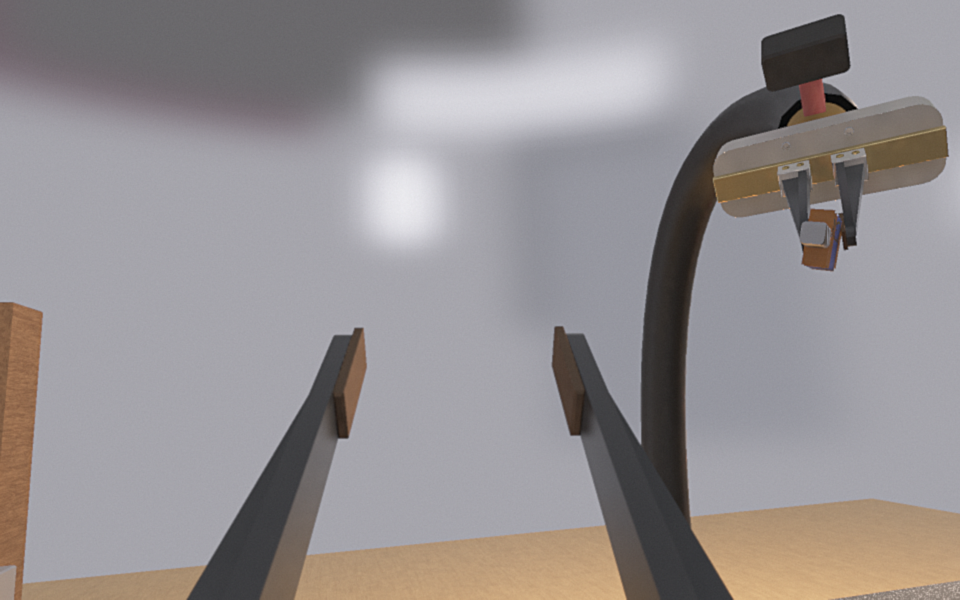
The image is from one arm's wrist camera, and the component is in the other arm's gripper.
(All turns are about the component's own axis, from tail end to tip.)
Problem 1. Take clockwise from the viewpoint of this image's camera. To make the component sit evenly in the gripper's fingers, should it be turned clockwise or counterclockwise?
Counterclockwise
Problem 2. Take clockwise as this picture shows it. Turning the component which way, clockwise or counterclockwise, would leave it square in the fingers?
Counterclockwise
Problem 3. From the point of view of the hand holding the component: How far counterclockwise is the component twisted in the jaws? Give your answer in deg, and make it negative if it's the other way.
16
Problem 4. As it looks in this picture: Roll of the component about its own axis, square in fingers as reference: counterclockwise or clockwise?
Clockwise
